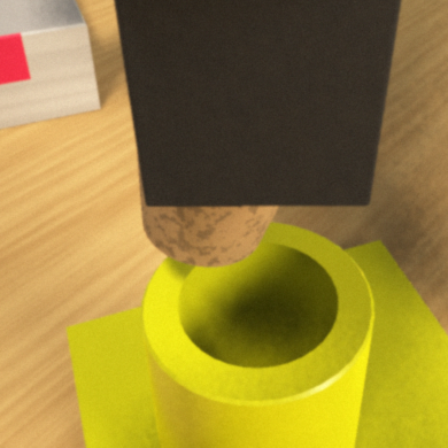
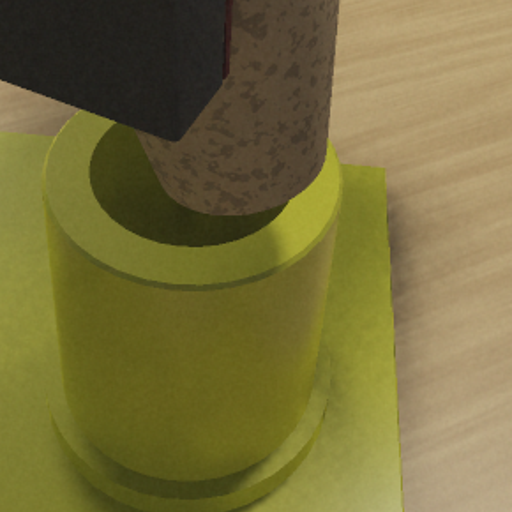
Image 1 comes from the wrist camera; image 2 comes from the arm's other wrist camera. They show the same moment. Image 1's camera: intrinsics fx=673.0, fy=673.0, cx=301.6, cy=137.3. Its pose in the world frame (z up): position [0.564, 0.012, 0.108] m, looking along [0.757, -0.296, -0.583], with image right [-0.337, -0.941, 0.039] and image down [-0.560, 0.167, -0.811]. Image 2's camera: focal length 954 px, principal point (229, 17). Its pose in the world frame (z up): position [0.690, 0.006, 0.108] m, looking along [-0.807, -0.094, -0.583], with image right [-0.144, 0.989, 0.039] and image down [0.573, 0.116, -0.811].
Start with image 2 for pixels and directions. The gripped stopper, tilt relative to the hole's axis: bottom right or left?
Right
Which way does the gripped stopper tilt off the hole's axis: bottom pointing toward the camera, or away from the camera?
Toward
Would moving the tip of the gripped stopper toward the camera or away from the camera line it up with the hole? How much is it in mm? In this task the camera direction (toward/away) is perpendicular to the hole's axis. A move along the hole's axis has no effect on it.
Away, 7.3 mm
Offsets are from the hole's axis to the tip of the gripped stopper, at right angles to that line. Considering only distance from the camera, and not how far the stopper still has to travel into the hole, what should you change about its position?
Move it farther from the camera
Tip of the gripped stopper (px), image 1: (203, 223)
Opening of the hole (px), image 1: (258, 299)
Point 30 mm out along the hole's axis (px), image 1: (259, 106)
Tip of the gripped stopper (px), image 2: (241, 154)
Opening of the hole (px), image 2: (193, 166)
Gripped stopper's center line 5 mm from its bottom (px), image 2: (233, 110)
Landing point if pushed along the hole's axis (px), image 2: (236, 223)
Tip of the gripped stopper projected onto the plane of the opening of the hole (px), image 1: (206, 271)
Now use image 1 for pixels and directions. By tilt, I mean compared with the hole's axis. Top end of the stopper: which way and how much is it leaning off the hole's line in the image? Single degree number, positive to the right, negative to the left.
11°
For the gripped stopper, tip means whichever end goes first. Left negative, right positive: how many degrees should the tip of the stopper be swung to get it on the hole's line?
11°
